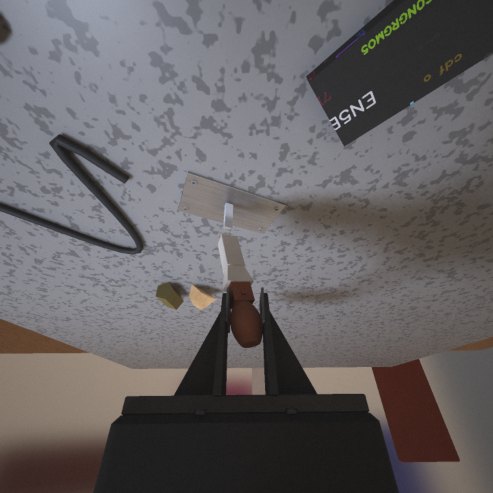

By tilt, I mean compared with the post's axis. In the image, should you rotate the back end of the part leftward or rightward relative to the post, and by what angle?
Leftward, 11°

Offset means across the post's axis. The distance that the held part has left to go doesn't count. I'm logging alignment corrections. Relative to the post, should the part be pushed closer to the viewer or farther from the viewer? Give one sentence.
It should be pushed farther from the viewer.

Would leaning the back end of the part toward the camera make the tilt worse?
Yes

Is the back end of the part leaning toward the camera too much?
Yes

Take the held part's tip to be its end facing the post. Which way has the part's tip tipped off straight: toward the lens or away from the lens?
Away from the lens, by 8°.

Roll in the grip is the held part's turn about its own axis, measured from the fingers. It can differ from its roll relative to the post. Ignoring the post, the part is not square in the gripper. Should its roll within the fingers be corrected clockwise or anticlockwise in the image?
Anticlockwise
